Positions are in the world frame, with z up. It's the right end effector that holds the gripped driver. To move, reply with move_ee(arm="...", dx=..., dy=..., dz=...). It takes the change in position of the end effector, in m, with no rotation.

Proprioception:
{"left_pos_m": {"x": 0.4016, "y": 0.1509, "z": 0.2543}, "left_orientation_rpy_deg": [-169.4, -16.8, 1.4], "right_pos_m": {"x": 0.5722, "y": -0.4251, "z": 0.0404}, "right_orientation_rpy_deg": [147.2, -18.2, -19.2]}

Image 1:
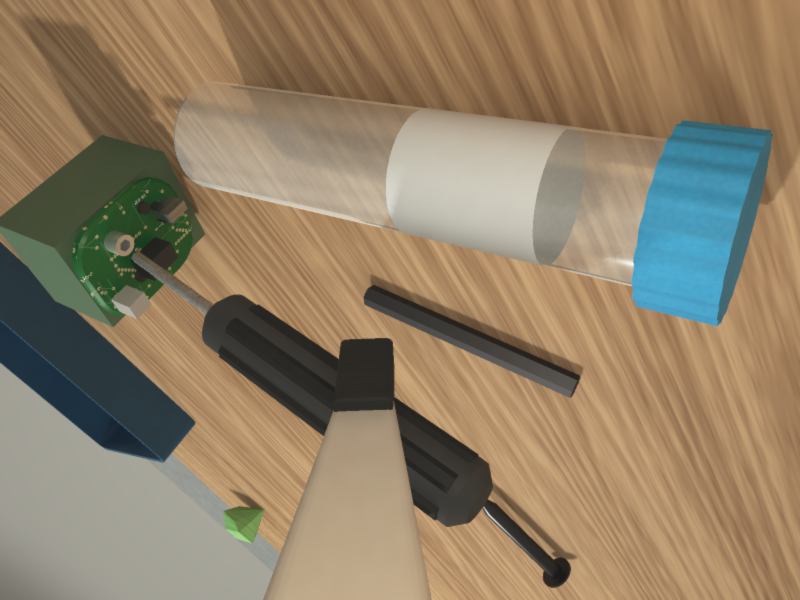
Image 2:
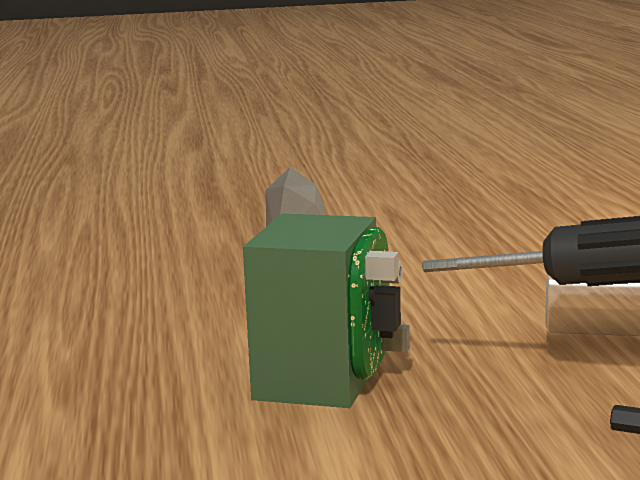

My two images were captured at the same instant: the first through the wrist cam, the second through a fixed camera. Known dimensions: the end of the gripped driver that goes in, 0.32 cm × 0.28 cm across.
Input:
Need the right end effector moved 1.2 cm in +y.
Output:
move_ee(arm="right", dx=0.0000, dy=0.0120, dz=0.0000)
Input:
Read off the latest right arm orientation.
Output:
[147.2, -18.2, -19.2]
